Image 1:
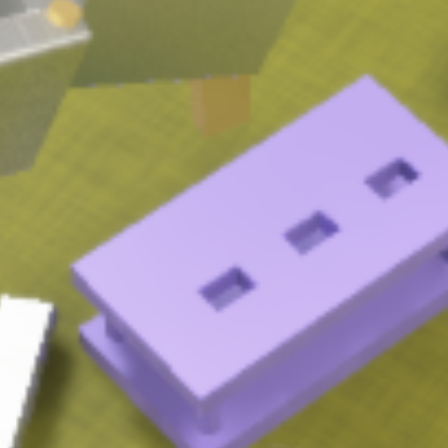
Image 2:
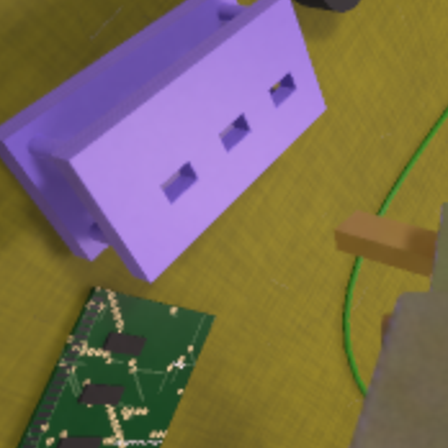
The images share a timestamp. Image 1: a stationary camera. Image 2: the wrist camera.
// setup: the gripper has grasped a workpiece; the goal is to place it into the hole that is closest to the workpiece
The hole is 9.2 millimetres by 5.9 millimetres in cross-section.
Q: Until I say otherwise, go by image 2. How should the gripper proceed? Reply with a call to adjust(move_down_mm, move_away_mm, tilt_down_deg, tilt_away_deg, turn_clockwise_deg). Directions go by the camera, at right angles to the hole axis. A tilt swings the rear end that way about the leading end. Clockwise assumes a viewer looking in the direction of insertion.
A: adjust(0.2, -0.1, 0, 0, -14)
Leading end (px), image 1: (221, 118)
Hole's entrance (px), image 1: (227, 288)
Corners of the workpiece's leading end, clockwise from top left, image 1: (191, 116), (237, 99), (250, 120), (204, 138)
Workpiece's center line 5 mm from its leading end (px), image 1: (220, 99)
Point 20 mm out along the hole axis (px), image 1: (224, 221)
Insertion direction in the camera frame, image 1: [0.00, 0.62, 0.79]
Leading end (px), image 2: (347, 229)
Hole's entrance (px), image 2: (180, 182)
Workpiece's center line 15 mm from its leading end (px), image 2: (406, 246)
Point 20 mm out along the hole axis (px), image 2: (245, 201)
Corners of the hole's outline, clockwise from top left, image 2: (161, 186), (189, 161), (198, 179), (171, 204)
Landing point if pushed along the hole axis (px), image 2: (181, 182)
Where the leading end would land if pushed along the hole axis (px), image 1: (228, 287)
